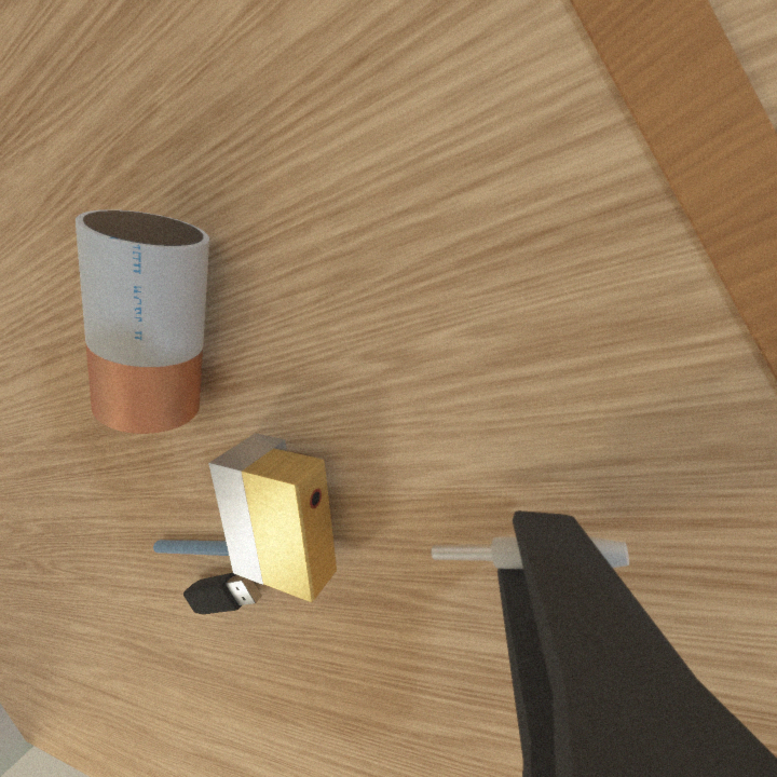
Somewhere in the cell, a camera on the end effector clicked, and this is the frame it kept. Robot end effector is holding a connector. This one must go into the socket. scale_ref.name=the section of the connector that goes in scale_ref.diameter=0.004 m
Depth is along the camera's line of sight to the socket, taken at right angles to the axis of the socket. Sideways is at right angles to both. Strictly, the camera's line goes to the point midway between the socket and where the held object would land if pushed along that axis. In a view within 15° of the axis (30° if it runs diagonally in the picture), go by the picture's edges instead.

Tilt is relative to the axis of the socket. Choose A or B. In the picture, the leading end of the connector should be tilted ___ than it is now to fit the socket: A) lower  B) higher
B
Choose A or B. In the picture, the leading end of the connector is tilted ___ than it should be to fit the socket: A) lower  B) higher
A
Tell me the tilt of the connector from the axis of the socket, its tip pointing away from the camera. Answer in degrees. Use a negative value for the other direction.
13
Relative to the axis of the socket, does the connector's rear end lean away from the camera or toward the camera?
Toward
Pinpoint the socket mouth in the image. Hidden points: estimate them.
(315, 498)
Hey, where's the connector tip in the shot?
(433, 552)
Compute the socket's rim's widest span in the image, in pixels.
15 px
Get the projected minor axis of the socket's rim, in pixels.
7 px
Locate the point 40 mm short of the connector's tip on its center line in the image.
(590, 553)
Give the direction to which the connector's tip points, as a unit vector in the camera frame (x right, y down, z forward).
[-0.83, 0.18, 0.52]
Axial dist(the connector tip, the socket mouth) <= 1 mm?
No
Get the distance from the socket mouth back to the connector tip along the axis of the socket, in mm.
40.0 mm
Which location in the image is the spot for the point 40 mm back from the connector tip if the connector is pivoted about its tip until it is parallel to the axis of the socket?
(594, 598)
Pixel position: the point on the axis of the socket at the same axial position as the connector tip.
(437, 531)
